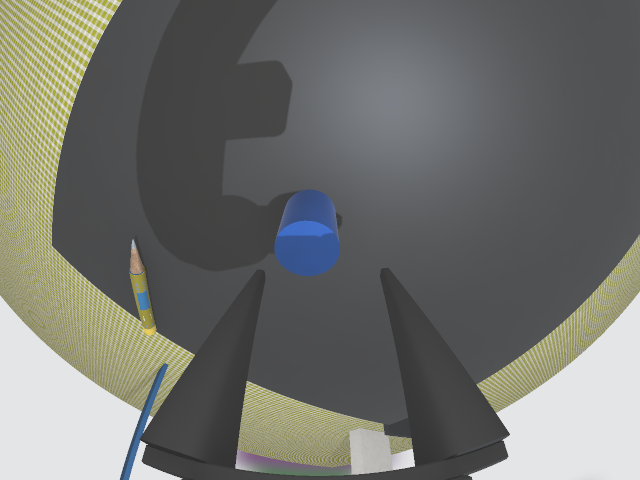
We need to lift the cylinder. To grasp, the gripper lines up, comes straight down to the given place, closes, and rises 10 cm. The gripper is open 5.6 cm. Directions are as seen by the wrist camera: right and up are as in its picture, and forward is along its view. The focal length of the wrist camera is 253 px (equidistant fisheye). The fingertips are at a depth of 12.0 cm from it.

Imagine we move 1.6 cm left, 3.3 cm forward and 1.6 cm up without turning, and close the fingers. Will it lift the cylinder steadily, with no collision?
Yes.
